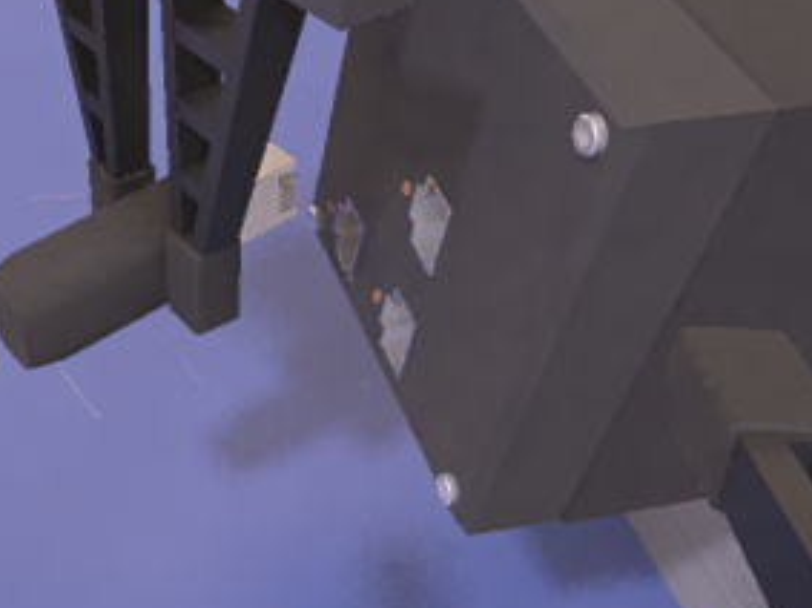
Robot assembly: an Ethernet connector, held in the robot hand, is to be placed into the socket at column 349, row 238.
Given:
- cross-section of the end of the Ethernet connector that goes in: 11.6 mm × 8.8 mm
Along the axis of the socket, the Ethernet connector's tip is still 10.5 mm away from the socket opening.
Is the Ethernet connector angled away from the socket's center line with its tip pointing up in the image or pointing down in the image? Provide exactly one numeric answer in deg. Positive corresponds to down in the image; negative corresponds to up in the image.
-19
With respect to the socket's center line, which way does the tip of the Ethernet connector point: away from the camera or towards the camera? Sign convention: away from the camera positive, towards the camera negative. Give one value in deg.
11
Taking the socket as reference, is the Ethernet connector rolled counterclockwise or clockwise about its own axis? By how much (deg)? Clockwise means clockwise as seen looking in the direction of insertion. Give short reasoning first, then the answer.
Across its tip, its midline runs from (284, 150) to (287, 204)
Matched to the socket, that would run from (287, 152) to (284, 202)
So it's rolled about 7° counterclockwise
Answer: 7 degrees counterclockwise
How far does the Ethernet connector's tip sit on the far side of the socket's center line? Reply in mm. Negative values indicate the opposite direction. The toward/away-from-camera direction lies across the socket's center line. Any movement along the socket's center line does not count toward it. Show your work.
Tip at (285, 177), socket at (349, 238)
Gap along the axis ≈ 10.5 mm
Pushed straight in, it lands at (343, 171)
Its miss has a component of 1.1 px towards the camera
Scale that way ≈ 2.1 px/mm
Offset = 1.1 / 2.1 = 0.5 mm
Answer: -0.5
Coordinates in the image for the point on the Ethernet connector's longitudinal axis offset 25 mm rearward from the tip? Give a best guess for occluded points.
(166, 239)
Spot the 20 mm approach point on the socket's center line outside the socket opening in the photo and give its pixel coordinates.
(240, 252)
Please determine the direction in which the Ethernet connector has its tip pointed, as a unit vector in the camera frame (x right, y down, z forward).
[0.83, -0.45, 0.33]
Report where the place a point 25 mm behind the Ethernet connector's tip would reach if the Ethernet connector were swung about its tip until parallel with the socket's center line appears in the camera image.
(145, 194)
